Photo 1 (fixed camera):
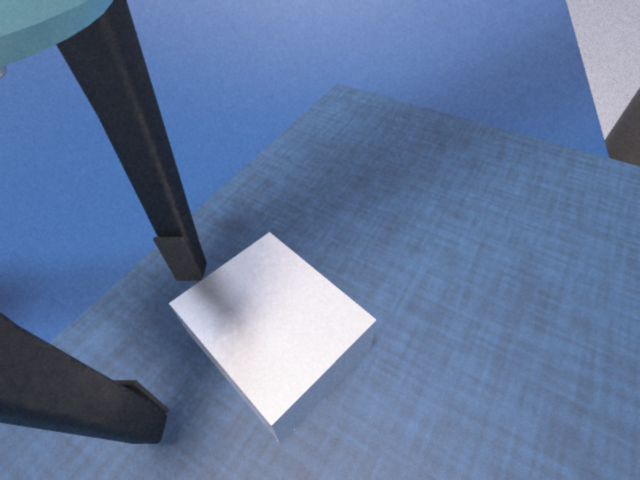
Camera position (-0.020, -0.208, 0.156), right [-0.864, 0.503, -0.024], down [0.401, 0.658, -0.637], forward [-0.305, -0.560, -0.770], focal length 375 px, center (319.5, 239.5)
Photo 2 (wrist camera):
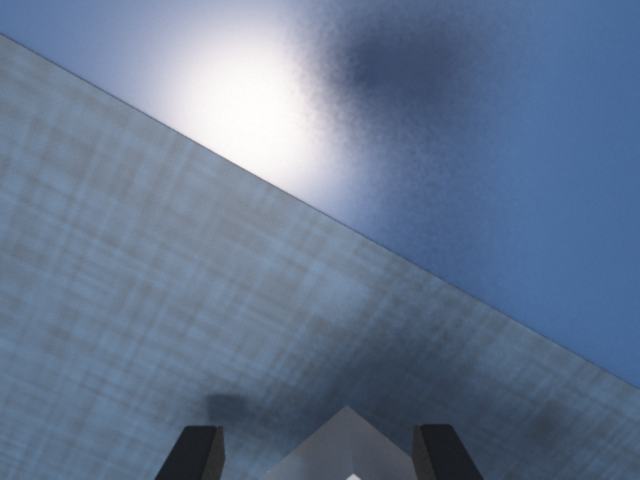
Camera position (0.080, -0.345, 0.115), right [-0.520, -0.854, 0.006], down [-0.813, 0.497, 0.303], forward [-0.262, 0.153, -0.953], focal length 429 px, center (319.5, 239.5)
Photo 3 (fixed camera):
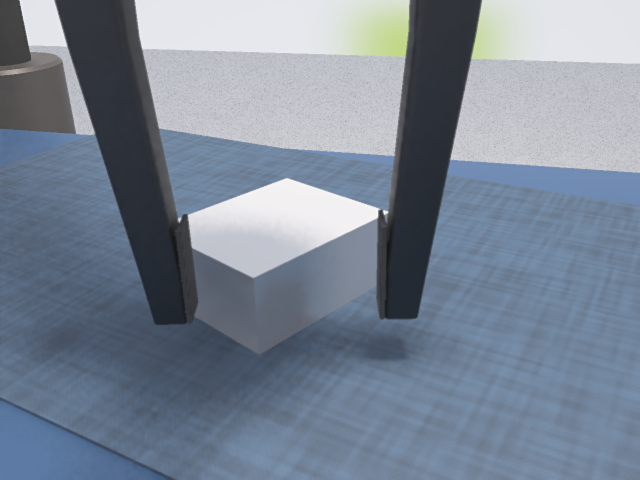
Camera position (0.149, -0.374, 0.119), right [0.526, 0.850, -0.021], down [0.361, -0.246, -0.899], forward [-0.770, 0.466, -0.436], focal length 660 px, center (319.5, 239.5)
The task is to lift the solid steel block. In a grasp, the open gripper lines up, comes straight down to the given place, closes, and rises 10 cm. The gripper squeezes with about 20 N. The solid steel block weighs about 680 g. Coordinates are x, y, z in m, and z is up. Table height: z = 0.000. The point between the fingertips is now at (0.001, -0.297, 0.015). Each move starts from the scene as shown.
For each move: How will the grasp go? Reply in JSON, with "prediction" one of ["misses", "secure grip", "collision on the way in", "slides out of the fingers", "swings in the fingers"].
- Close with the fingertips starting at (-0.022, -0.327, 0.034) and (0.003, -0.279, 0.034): {"prediction": "misses"}
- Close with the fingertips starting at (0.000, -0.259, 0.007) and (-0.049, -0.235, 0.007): {"prediction": "slides out of the fingers"}
